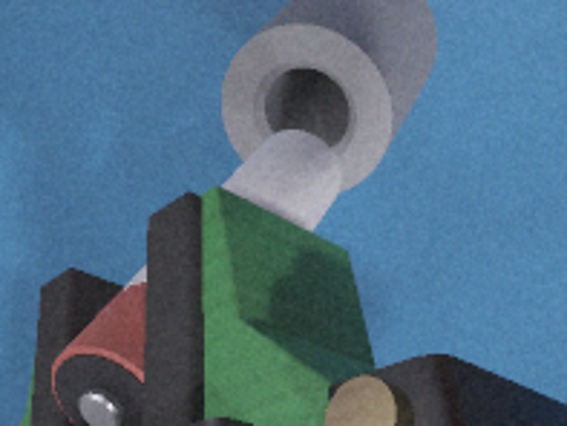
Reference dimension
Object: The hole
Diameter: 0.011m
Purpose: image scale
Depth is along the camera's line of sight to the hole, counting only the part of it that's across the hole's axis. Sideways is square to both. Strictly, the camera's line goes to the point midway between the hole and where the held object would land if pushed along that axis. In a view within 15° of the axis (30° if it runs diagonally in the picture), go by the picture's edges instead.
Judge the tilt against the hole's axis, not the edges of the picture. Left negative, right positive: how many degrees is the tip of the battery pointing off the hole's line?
2°
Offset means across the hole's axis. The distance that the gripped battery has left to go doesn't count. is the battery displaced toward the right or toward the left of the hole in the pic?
toward the right
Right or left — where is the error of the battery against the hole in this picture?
Right
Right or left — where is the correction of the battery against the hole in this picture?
Left
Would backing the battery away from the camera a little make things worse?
Yes
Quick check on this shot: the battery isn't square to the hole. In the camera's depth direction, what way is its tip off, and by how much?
Away from the camera, 2°
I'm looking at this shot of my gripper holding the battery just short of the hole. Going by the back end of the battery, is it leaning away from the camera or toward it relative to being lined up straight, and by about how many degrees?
Toward the camera, 2°
